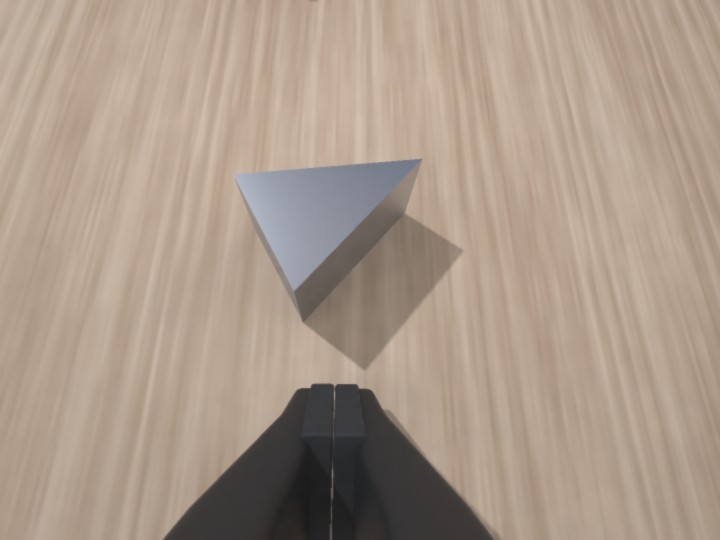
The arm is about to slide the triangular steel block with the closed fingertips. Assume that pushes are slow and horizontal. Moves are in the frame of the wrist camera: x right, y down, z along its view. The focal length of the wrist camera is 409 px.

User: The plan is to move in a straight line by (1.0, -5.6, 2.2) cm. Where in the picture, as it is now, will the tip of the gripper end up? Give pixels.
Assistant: (366, 238)

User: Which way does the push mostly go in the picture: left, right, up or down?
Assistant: up

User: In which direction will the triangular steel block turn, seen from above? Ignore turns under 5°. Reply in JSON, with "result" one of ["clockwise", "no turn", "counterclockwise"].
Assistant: {"result": "counterclockwise"}

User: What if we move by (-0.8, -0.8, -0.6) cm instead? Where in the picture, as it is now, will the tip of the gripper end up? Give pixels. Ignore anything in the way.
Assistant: (304, 404)
